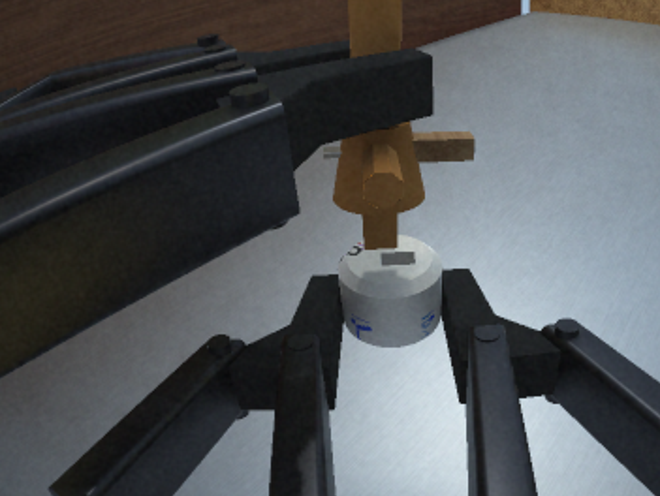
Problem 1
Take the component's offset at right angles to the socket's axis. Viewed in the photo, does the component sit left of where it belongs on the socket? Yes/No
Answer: Yes
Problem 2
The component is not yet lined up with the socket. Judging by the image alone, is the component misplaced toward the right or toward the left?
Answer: Toward the left
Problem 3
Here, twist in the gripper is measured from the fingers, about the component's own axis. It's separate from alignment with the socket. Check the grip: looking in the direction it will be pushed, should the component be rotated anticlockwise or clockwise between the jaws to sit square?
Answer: It should be rotated anticlockwise between the jaws.
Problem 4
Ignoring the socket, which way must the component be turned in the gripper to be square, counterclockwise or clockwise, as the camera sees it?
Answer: It must be turned counterclockwise in the gripper.
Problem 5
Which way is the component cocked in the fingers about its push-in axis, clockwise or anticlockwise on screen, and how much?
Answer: clockwise, 22°
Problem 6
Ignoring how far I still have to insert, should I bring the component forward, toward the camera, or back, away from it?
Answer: I should bring it back.
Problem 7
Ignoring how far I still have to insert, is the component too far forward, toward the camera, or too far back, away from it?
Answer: It's too far forward.
